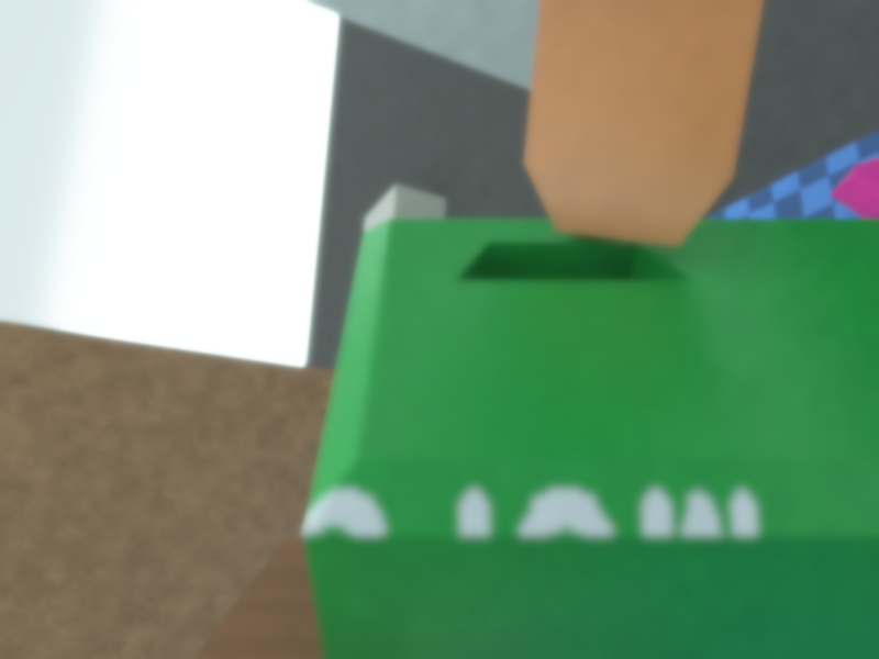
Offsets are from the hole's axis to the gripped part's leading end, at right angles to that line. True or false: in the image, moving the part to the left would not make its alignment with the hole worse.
True
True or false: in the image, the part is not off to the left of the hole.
True
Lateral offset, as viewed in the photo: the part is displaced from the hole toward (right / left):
Right
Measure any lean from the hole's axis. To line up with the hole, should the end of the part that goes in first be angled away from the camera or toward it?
away
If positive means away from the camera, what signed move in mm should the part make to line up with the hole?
-2.7 mm
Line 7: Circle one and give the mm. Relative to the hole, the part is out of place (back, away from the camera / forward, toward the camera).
Back, away from the camera, 2.7 mm
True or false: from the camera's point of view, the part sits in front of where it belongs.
False
